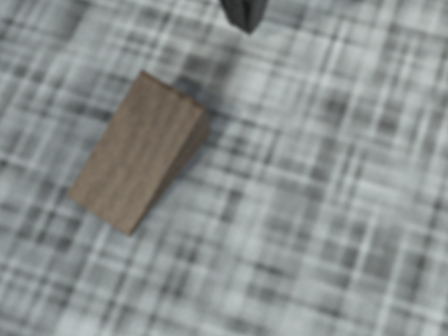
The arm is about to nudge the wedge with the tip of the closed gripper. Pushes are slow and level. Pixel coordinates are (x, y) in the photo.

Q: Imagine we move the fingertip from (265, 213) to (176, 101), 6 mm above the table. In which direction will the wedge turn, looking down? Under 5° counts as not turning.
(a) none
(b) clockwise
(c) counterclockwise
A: c
